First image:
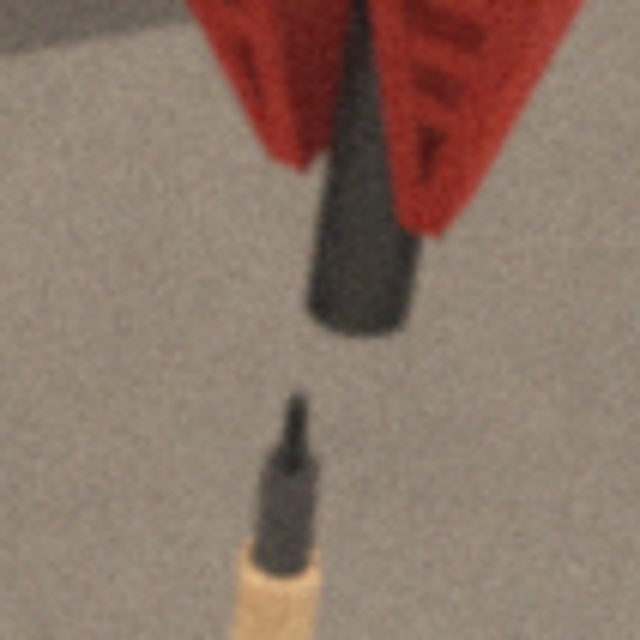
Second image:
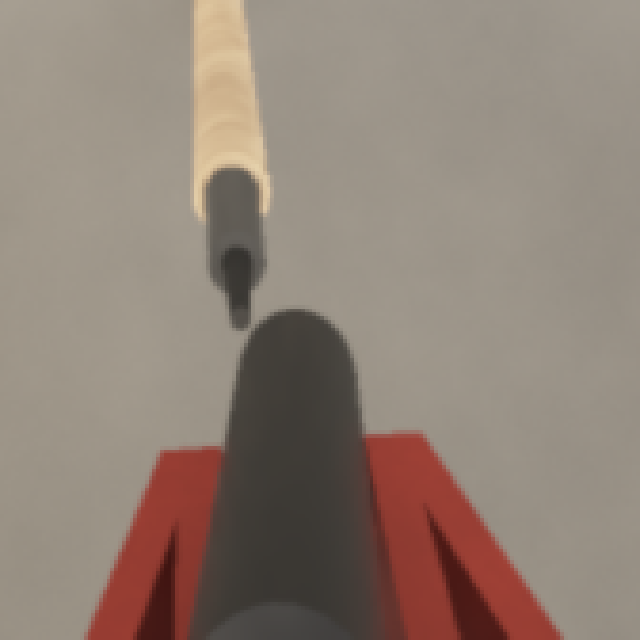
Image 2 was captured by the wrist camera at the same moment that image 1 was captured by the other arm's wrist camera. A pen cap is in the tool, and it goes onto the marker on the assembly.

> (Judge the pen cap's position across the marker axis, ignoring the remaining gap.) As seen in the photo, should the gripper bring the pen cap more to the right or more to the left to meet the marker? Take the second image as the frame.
It should bring it more to the left.
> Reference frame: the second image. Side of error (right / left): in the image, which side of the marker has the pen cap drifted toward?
Right
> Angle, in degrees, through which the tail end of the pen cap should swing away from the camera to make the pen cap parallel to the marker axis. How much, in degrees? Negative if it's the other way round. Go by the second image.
14
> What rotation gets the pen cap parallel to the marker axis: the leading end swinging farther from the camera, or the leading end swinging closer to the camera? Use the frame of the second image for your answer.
Closer
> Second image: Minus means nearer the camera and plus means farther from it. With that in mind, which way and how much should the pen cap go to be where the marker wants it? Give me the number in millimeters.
+1.2 mm
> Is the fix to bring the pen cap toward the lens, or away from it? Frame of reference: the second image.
Away from the lens, 1.2 mm.
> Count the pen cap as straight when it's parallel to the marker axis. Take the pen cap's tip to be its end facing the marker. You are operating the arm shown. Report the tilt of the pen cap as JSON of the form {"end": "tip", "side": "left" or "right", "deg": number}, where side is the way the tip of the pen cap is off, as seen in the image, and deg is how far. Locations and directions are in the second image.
{"end": "tip", "side": "right", "deg": 4}
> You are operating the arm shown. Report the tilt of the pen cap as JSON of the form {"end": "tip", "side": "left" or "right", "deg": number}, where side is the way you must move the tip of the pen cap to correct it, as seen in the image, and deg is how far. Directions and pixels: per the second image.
{"end": "tip", "side": "left", "deg": 4}
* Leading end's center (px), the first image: [355, 313]
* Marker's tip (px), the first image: [298, 396]
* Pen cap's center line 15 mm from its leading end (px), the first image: [381, 158]
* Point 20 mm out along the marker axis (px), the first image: [316, 233]
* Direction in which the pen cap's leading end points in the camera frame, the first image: [-0.08, 0.81, 0.59]
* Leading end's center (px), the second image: [297, 379]
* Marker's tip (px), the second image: [240, 319]
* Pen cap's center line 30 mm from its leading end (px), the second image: [289, 583]
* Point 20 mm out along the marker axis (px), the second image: [252, 481]
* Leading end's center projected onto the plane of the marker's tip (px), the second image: [285, 296]
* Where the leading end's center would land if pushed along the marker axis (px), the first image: [343, 405]
